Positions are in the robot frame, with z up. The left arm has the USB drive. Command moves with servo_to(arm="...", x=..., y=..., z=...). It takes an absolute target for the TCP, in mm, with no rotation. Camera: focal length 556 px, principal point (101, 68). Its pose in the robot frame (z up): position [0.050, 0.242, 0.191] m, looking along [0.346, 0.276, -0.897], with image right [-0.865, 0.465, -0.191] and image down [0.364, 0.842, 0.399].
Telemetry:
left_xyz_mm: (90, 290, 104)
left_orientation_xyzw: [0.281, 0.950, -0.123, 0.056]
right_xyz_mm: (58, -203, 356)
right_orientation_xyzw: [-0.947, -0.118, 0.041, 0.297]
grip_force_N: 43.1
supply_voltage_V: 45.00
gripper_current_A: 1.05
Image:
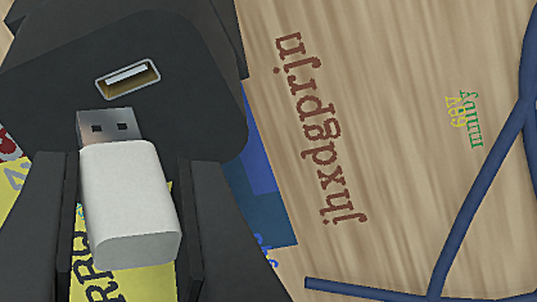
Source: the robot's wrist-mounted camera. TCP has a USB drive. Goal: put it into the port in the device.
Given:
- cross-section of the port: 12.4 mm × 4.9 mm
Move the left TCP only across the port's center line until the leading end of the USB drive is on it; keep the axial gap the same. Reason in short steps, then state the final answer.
Now at (90, 290, 104)
Move by (-7, -3, 1)
x: 90 - 7 = 83
y: 290 - 3 = 287
z: 104 + 1 = 105
Answer: servo_to(arm="left", x=83, y=287, z=105)
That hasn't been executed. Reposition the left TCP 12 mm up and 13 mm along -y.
servo_to(arm="left", x=90, y=277, z=116)
